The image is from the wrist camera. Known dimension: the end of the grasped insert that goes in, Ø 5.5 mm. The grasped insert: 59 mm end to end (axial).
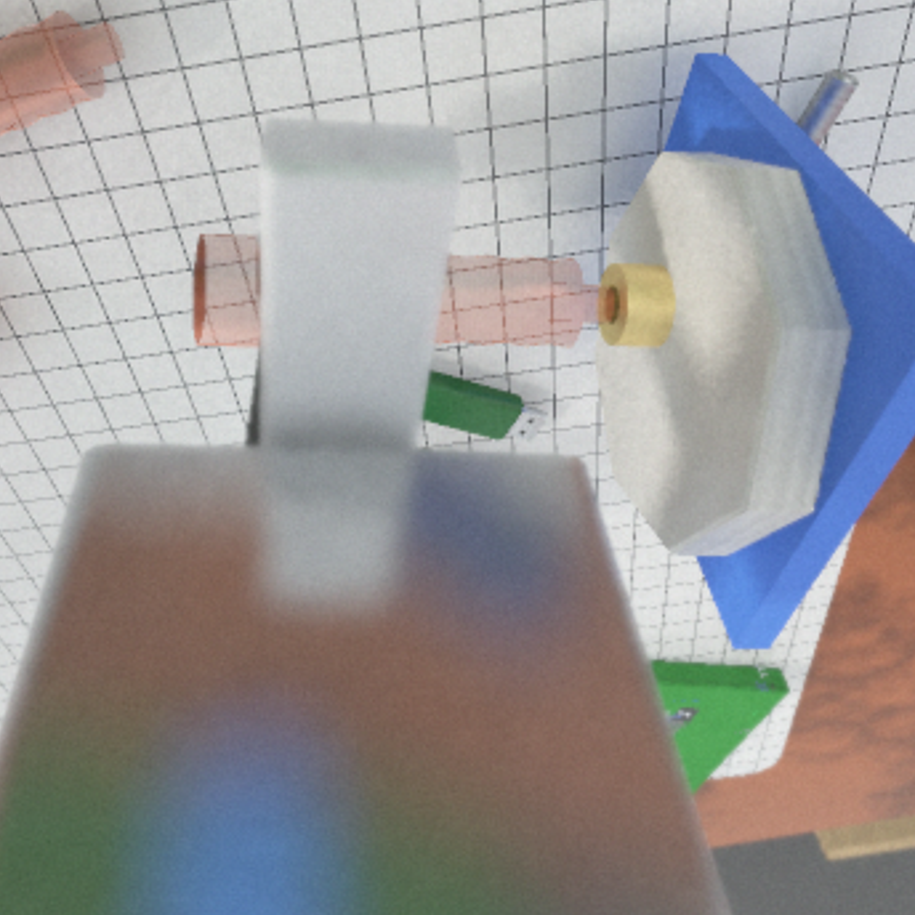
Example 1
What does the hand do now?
It's lined up and straight, so guide it straight in.
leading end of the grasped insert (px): (607, 304)
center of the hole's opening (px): (612, 304)
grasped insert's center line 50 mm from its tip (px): (262, 291)
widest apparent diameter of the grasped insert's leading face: 38 px
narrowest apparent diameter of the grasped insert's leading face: 14 px
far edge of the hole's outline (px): (604, 304)
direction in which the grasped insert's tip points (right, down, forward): [1.00, 0.04, 0.07]

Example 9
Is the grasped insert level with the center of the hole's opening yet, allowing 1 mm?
yes
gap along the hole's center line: 1 mm
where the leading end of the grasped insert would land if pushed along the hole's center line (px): (611, 304)
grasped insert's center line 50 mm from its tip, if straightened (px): (262, 291)
